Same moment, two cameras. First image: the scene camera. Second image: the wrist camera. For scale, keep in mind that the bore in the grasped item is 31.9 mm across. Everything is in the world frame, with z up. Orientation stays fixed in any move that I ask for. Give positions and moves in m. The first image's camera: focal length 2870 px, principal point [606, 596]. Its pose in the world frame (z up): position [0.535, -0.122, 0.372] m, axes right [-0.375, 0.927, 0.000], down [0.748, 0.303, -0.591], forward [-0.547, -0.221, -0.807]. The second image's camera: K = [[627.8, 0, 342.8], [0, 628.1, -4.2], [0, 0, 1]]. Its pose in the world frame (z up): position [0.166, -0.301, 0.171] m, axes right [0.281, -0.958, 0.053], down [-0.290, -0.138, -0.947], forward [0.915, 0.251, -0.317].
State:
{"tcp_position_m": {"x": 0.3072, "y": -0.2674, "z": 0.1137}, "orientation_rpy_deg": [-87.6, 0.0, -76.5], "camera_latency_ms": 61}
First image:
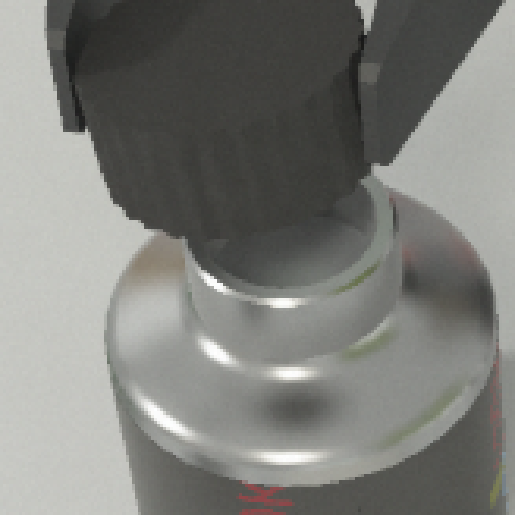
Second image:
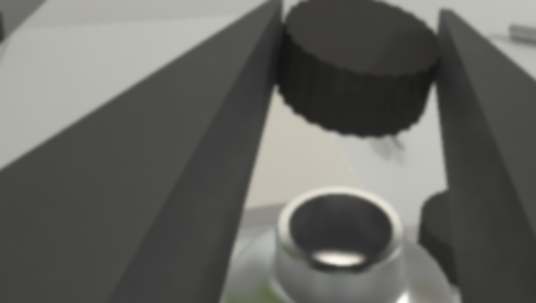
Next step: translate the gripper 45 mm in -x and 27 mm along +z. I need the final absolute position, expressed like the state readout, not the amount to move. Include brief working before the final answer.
Now at {"x": 0.3072, "y": -0.2674, "z": 0.1137}
Move by {"x": -0.0450, "y": 0.0000, "z": 0.0270}
x: 0.3072 - 0.0450 = 0.2622
y: -0.2674 + 0.0000 = -0.2674
z: 0.1137 + 0.0270 = 0.1407
Final answer: {"x": 0.2622, "y": -0.2674, "z": 0.1407}

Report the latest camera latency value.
61 ms

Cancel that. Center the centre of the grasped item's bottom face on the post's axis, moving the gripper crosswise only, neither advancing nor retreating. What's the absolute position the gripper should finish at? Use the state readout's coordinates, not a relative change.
{"x": 0.2930, "y": -0.2706, "z": 0.1137}
